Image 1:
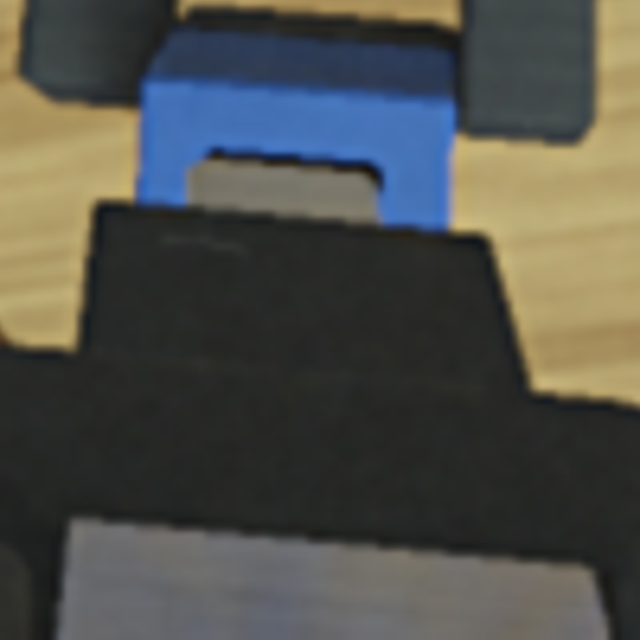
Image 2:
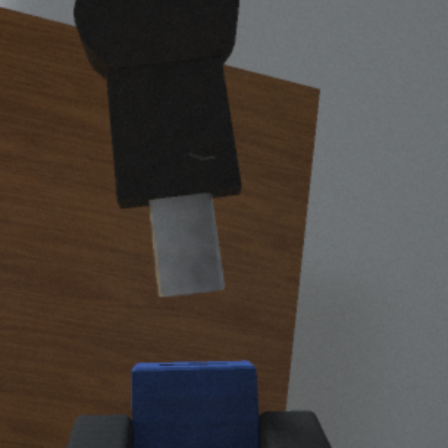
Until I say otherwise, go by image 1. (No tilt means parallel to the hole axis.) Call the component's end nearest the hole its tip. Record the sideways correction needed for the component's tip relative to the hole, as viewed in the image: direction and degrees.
Right, 5°
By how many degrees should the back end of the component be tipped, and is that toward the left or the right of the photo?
5°, toward the left.
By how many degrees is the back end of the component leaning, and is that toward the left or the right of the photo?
5°, toward the right.
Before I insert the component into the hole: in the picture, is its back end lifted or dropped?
Dropped
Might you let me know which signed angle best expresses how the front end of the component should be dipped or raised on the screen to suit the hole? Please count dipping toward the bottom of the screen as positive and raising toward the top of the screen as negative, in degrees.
+5°
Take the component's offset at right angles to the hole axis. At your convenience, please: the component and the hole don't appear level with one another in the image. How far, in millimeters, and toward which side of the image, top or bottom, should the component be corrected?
Toward the bottom, 1.8 mm
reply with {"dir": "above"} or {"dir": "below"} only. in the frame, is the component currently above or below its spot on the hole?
{"dir": "above"}
